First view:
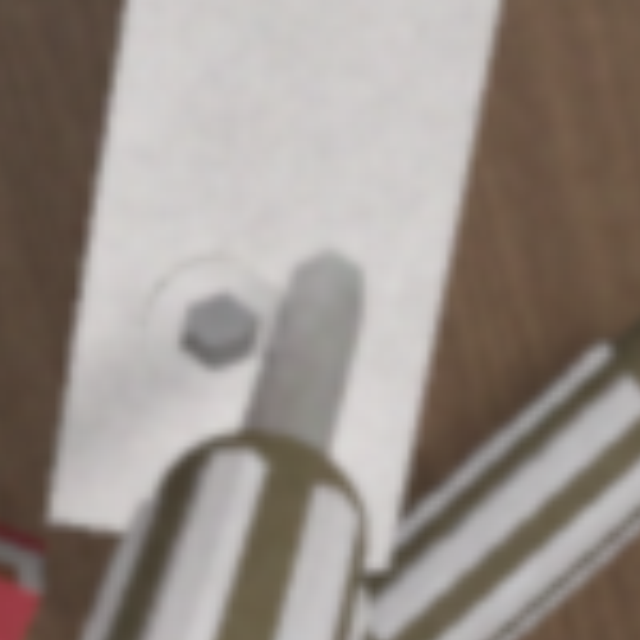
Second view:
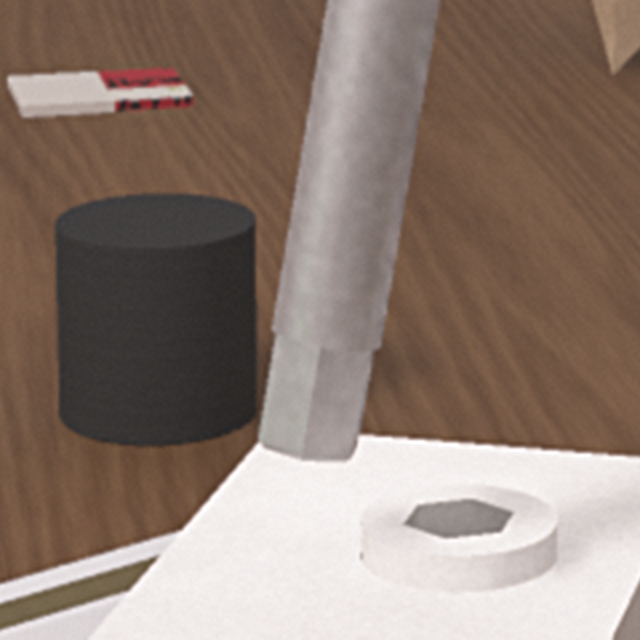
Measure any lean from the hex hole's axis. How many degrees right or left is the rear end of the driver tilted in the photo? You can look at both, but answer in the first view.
9° left.
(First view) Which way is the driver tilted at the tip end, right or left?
Right
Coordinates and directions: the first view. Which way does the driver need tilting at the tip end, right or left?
Left
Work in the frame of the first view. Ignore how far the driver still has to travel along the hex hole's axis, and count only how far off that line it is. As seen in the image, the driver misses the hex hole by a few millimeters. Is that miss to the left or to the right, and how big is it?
To the right, 12 mm
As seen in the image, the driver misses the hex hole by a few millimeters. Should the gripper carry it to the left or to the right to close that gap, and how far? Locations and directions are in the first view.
To the left, 12 mm
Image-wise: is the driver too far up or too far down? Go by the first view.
Too far up
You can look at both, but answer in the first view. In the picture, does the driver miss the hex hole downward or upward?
It misses upward in the picture.
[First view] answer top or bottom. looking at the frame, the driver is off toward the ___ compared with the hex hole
top
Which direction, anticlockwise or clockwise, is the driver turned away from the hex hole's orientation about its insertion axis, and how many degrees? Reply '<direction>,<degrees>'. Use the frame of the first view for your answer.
anticlockwise,9
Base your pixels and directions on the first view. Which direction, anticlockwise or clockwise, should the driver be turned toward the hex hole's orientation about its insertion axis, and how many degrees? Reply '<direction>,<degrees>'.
clockwise,9
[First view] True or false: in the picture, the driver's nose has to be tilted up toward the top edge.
False
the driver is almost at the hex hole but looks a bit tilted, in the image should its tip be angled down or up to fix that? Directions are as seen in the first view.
its tip should be angled down.
